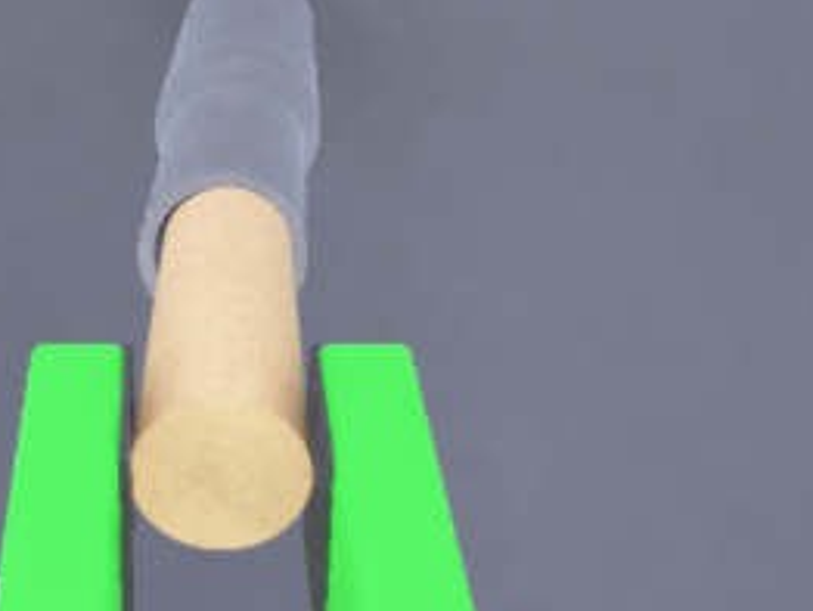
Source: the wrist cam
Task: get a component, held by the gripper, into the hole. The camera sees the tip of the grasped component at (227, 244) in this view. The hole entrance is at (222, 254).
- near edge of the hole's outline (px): (230, 188)
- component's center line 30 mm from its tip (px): (222, 410)
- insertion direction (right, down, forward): [0.06, -0.31, 0.95]
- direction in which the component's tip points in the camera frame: [0.04, -0.44, 0.90]
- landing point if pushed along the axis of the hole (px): (228, 235)
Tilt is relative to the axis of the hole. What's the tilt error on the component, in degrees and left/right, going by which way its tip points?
2.1° left
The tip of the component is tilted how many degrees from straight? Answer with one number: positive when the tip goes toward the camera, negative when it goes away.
+8.4°
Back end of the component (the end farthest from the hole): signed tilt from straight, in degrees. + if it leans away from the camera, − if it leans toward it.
8.4°
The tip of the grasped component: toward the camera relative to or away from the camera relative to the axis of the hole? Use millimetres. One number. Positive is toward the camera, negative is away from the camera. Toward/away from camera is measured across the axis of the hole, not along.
+2.1
